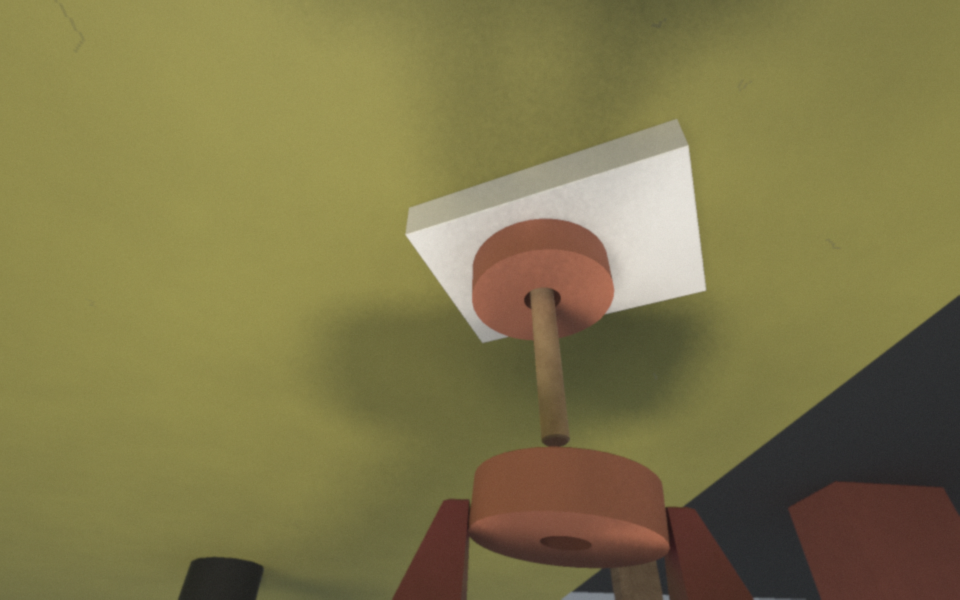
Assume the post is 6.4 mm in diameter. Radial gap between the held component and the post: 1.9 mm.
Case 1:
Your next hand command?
Swing the held component's rear end 6° right, pivoting on its leading end. Then slide it straight on.
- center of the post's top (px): (555, 442)
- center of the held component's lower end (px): (565, 484)
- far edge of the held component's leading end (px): (568, 513)
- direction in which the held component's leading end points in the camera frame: [0.11, -0.78, 0.62]
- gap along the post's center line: 9.8 mm
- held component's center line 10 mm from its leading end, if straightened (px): (570, 534)
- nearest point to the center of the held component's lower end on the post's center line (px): (559, 485)
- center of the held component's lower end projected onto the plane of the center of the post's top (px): (561, 440)
